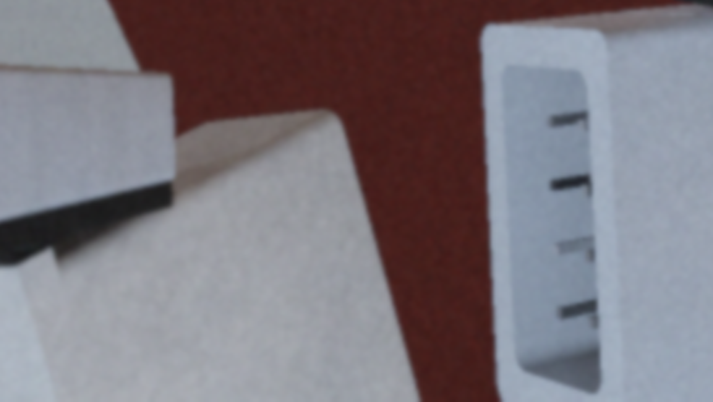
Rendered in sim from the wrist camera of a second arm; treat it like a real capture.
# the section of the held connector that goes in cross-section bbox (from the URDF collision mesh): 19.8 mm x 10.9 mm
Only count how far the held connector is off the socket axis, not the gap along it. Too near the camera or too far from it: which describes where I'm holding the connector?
Too near the camera.
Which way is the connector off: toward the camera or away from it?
Toward the camera, 3.9 mm.
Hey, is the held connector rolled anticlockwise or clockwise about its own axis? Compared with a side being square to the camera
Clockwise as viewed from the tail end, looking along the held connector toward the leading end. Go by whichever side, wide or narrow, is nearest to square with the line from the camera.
clockwise
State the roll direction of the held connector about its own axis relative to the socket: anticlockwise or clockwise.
anticlockwise
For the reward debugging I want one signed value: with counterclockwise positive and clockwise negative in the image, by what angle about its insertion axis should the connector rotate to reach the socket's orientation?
-2.0°
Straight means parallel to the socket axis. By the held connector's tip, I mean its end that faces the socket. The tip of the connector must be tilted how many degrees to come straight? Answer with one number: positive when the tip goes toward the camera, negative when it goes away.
+22.9°
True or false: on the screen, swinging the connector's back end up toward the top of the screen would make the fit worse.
False
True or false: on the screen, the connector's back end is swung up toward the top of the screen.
False
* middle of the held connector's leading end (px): (314, 276)
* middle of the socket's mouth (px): (549, 224)
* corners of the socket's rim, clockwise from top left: (500, 63), (586, 70), (602, 398), (515, 368)
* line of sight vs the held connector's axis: 48.1°
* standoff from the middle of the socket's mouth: 17.5 mm
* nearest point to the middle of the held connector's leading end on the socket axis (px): (287, 270)
